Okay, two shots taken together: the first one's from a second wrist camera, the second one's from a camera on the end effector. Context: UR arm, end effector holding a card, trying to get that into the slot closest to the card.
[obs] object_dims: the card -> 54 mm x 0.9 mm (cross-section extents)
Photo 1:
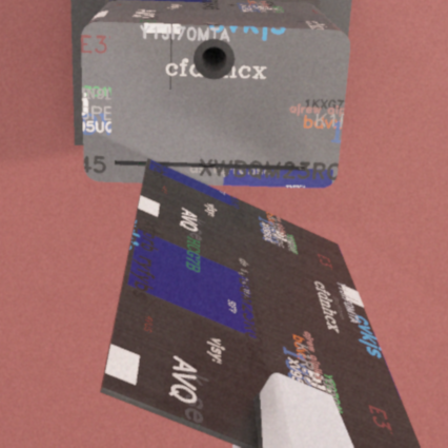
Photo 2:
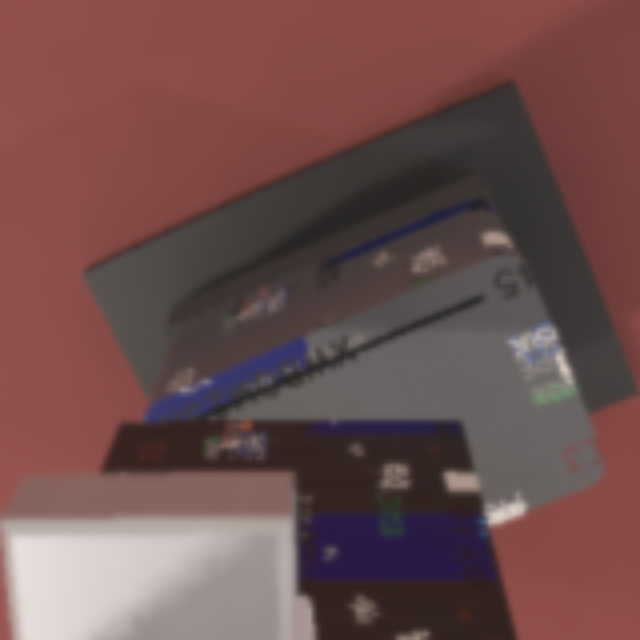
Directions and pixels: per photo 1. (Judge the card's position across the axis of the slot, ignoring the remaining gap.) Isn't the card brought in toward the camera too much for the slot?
No
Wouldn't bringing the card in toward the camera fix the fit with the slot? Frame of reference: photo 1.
Yes
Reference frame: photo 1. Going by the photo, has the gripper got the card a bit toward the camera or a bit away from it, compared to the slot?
A bit away from the camera, 1.4 mm.
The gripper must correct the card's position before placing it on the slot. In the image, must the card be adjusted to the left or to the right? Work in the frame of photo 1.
To the left
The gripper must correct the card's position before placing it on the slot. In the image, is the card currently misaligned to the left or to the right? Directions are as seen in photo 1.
To the right
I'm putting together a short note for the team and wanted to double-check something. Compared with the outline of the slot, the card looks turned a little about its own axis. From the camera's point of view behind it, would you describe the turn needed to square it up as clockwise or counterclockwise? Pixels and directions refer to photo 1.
Counterclockwise
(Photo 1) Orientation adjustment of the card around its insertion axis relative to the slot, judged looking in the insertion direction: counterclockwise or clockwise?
counterclockwise
